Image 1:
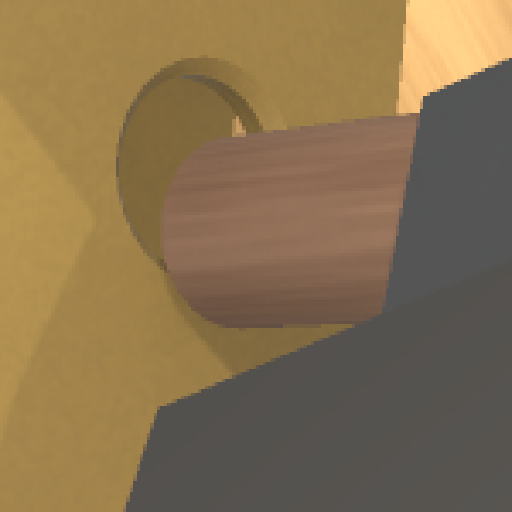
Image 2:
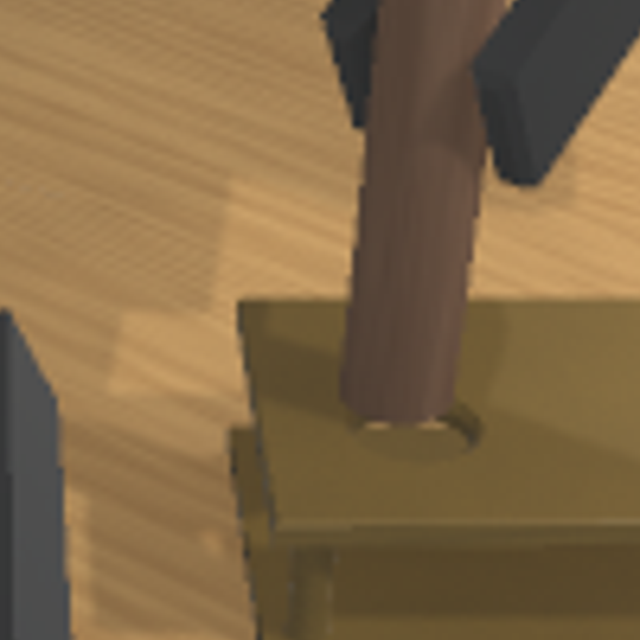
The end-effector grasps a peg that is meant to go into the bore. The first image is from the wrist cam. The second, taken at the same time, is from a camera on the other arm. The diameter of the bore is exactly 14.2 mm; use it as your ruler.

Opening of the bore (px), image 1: [209, 171]
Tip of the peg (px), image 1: [238, 231]
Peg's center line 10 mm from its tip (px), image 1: [335, 223]
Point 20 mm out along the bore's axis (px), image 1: [410, 151]
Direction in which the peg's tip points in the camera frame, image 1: [-0.79, 0.11, 0.61]
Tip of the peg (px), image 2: [395, 393]
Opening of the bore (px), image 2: [413, 425]
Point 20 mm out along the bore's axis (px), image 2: [429, 278]
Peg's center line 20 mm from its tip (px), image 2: [413, 248]
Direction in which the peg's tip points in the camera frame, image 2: [-0.02, 0.81, 0.58]
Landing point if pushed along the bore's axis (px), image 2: [394, 406]
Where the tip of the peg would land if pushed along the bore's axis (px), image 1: [222, 232]
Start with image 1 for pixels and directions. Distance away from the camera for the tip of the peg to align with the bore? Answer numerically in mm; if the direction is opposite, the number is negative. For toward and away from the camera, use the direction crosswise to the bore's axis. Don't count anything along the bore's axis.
-0.8
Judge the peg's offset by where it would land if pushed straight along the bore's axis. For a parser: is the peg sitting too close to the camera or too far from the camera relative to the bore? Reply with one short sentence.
It is too far from the camera.
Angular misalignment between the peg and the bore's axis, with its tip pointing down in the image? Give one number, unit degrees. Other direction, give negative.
1
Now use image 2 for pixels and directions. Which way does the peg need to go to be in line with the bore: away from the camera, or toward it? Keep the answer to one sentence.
It needs to go toward the camera.
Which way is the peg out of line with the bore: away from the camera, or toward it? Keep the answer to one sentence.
It is out of line away from the camera.
